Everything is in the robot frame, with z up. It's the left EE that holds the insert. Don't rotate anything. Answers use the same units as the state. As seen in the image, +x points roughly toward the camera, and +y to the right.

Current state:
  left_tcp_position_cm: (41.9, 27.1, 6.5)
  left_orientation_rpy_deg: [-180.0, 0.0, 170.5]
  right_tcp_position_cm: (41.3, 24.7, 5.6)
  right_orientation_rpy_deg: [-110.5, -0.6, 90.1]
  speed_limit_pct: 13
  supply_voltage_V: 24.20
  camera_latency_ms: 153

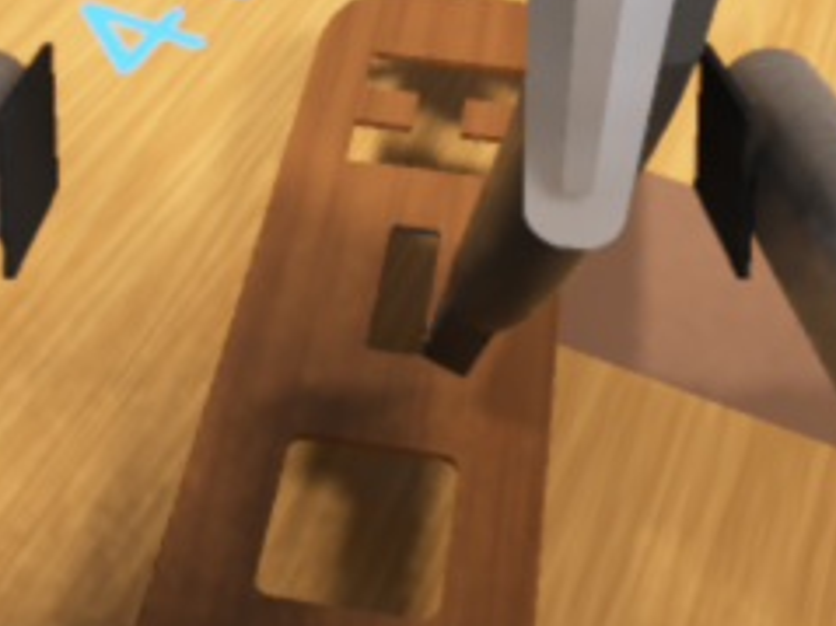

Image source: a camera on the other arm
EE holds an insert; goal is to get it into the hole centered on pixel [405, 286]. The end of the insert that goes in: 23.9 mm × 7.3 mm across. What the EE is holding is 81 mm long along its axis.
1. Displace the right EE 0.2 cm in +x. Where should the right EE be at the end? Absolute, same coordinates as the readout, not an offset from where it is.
(41.5, 24.7, 5.6)

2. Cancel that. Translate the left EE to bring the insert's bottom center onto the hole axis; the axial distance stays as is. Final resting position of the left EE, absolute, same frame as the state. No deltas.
(40.7, 26.2, 6.5)
